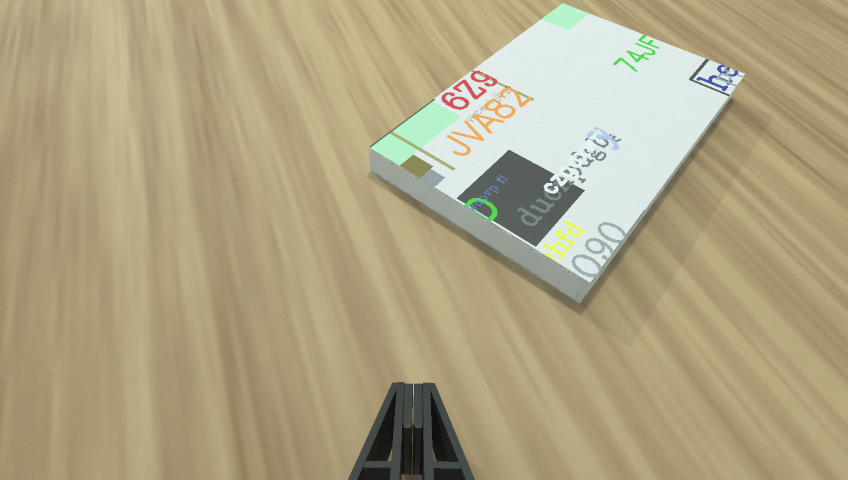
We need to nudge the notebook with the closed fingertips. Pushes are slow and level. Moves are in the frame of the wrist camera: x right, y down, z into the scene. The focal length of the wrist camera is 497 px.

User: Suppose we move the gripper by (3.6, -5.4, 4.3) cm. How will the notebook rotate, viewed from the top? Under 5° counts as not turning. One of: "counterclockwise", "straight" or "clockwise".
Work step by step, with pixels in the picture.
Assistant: The push goes from (413, 405) to (522, 200).
In the picture, it goes mostly up.
The center of mass is at (569, 119). Projected to the push's height, it's at (570, 115).
The push's line passes through the center of mass.
Pushing up, through the center of mass, slides it with almost no turn.
Answer: straight
